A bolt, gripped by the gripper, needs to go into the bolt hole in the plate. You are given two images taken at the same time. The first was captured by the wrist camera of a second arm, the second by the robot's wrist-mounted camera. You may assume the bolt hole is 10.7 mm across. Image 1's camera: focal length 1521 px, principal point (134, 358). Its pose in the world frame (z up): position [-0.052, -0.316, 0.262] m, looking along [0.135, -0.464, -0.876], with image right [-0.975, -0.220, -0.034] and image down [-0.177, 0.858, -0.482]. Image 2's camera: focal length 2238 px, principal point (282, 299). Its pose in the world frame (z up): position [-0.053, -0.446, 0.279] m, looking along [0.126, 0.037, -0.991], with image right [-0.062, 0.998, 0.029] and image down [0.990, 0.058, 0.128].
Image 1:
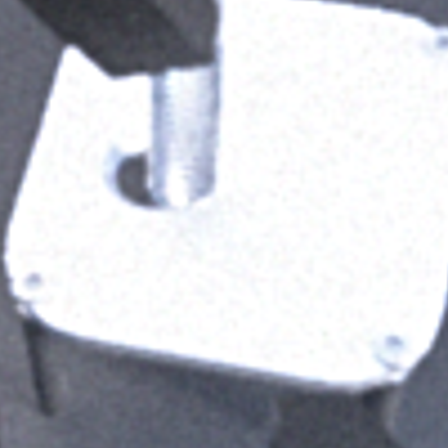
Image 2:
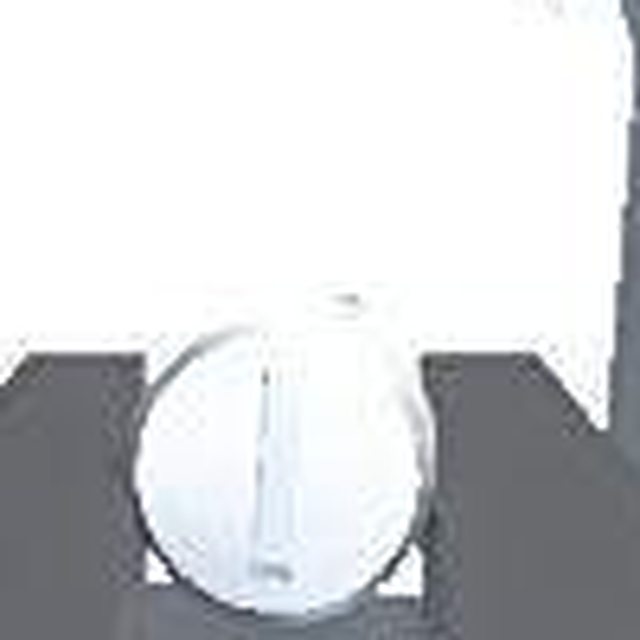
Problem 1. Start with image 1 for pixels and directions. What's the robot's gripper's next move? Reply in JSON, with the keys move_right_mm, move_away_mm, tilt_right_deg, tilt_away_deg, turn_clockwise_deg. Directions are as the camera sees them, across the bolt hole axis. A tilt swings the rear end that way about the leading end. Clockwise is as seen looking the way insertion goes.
{"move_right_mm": -4.3, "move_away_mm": 4.5, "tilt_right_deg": -1, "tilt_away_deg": -6, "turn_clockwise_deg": 0}
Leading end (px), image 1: (183, 185)
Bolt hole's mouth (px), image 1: (152, 169)
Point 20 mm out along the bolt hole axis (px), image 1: (148, 78)
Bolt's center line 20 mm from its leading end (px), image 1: (185, 80)
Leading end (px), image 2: (331, 343)
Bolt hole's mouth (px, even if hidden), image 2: (286, 396)
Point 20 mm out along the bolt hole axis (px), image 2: (294, 440)
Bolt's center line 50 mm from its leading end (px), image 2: (285, 454)
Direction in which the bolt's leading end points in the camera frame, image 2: [0.08, -0.12, 0.99]
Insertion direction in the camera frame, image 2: [-0.03, -0.13, 0.99]
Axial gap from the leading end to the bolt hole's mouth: 2.5 mm
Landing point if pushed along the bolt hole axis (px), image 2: (330, 339)
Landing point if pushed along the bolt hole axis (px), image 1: (183, 195)
